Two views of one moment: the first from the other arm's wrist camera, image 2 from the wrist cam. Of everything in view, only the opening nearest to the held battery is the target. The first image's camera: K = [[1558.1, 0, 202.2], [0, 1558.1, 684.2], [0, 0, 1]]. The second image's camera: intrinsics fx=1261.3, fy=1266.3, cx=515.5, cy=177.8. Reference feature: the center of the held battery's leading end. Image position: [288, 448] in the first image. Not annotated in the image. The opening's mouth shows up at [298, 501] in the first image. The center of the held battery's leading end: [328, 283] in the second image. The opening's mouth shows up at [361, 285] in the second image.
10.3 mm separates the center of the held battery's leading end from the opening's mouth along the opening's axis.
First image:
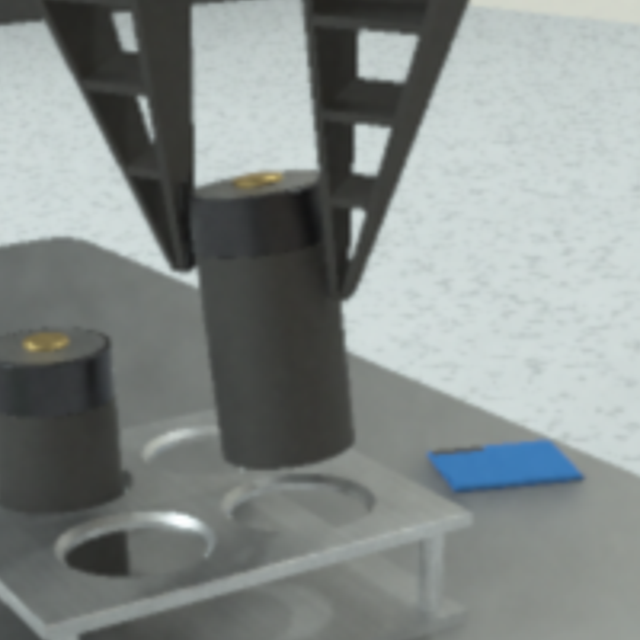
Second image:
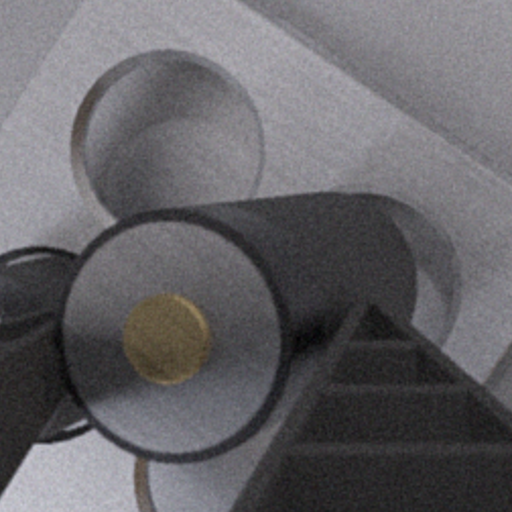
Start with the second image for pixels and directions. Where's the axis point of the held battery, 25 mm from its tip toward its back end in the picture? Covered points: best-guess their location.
[262, 306]
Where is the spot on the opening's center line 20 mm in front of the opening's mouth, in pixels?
[330, 301]
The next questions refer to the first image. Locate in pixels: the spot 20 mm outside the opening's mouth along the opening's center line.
[296, 403]
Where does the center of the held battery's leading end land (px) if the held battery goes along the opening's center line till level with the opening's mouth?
[289, 497]
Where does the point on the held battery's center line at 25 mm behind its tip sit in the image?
[273, 320]
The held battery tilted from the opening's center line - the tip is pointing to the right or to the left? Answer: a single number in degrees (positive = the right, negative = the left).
5
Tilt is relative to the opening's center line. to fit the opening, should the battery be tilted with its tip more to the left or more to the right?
left
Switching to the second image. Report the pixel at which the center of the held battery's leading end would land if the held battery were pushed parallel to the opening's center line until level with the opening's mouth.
[344, 276]
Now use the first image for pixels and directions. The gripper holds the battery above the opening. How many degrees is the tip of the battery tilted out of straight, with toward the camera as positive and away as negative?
+2°
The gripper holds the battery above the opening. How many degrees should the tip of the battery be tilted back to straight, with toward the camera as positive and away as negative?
-2°
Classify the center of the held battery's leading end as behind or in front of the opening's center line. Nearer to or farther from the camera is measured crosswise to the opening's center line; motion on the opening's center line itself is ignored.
behind
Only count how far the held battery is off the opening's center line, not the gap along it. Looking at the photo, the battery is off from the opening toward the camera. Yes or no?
No
